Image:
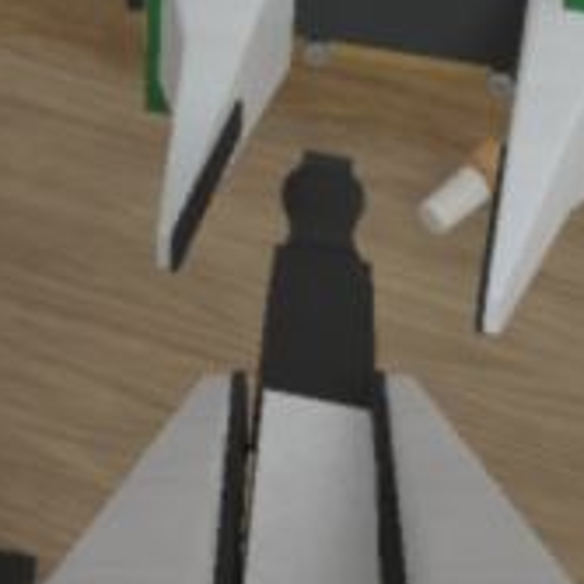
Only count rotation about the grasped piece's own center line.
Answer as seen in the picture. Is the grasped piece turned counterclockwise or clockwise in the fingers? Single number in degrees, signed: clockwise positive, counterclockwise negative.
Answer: 11

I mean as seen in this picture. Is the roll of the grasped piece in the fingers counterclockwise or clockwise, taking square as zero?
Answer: Clockwise

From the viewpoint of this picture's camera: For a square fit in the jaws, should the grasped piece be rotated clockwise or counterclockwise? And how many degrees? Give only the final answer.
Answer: 11° counterclockwise

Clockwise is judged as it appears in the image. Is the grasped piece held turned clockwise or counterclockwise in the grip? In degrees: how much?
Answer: 11° clockwise
